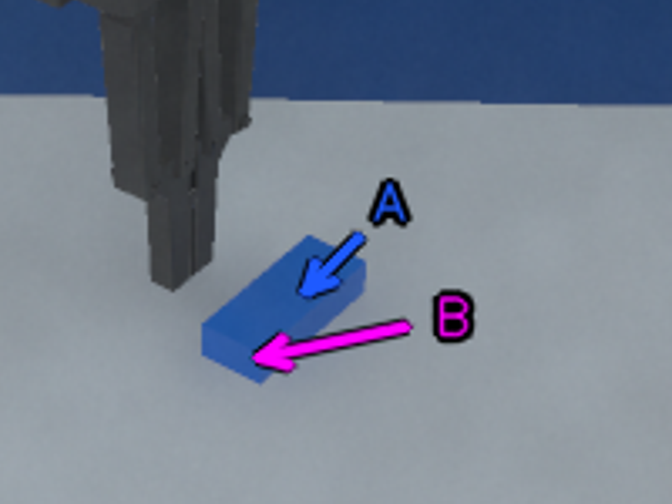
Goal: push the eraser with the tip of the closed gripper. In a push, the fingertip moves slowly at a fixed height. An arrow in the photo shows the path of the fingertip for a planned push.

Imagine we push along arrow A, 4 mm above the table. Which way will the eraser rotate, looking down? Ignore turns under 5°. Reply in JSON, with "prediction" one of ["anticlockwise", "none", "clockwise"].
{"prediction": "none"}
